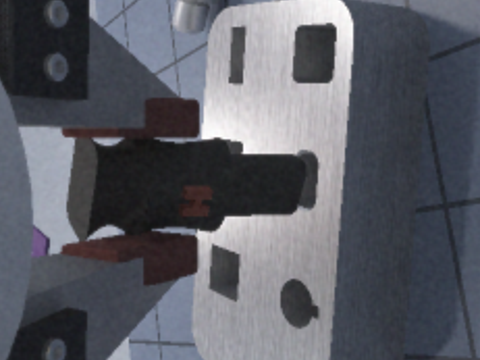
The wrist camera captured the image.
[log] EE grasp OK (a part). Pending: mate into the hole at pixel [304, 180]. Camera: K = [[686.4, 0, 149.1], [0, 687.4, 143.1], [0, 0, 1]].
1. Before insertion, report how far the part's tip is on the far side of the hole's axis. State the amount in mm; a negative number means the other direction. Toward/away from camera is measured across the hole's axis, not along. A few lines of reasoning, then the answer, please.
Tip at [293, 184], hole at [304, 180]
Gap along the axis ≈ 17.0 mm
Pushed straight in, it lands at [342, 182]
Its miss has a component of 37.6 px closer to the camera
Scale that way ≈ 2.64 px/mm
Offset = 37.6 / 2.64 = 14.2 mm
Answer: -14.2
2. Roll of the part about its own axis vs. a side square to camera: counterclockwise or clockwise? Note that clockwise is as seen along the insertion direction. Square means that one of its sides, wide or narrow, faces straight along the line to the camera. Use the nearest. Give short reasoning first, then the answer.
Across its tip, its midline runs from [287, 210] to [300, 158]
Square to the camera, that would run from [294, 213] to [293, 156]
So it's rolled about 25° clockwise
Answer: clockwise
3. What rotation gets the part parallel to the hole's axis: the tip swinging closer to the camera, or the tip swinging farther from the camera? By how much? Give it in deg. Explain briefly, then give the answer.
If it were straight, the part would be seen about 48° from end-on
It's seen about 55° from end-on
Its tail end leans 55 - 48 = 7° farther from the camera, so its tip points closer to the camera
Answer: 7° farther
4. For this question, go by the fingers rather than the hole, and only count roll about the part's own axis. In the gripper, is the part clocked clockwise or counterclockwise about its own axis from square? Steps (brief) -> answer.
Across its tip, its midline runs from [287, 210] to [300, 158]
Square in the fingers, that would run from [293, 213] to [294, 156]
So it's rolled about 21° clockwise
Answer: clockwise
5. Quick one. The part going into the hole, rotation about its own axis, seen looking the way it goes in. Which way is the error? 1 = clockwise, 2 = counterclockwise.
1
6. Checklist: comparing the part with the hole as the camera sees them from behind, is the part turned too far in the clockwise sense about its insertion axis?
Yes
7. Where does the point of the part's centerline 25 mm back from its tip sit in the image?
[205, 185]
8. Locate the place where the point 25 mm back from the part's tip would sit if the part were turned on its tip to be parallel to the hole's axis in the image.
[212, 187]
